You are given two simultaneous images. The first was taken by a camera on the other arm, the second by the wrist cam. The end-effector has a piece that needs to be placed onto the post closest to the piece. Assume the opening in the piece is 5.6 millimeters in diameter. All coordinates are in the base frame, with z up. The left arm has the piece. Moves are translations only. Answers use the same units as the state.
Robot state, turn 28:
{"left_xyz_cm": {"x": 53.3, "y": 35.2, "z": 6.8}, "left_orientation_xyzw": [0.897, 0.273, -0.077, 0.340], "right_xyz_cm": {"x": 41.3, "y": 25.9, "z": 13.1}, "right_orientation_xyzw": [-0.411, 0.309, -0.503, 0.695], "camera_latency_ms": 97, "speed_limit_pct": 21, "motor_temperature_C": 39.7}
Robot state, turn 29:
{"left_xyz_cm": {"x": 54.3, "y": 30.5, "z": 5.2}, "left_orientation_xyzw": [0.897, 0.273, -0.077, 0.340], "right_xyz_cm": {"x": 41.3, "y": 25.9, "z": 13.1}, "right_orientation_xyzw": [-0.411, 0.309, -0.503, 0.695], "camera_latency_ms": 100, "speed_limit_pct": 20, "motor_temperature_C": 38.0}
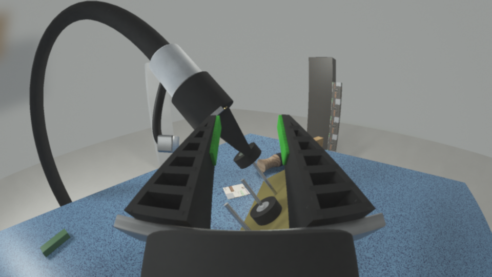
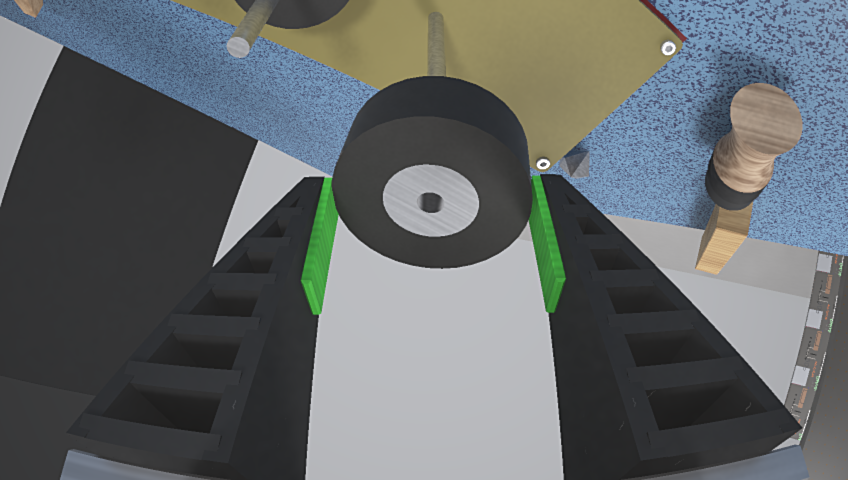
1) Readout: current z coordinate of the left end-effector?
5.2
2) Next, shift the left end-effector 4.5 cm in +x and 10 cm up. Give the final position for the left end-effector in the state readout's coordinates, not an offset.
{"x": 58.8, "y": 30.5, "z": 15.2}
